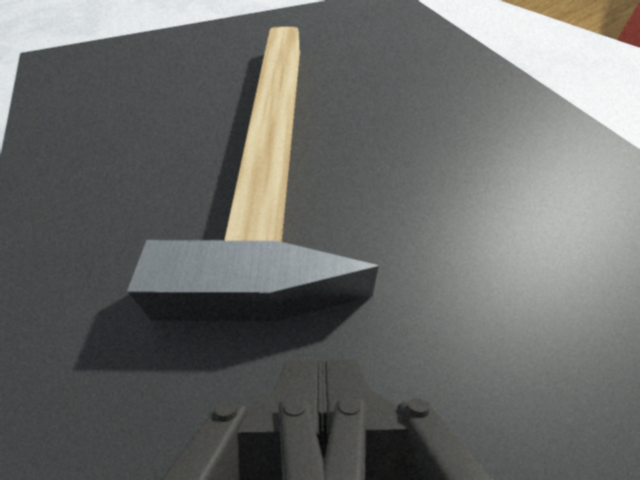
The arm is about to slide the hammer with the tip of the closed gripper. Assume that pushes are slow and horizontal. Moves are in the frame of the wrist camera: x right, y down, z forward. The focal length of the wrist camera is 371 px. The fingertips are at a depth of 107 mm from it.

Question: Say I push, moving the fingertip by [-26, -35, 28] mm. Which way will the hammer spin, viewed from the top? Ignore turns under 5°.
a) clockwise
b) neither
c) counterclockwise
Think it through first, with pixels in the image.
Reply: The push goes from [322, 387] to [251, 260].
In the image, it goes mostly up.
The center of mass is at [245, 251].
The push's line passes through the center of mass.
Pushing up, through the center of mass, slides it with almost no turn.
Answer: b
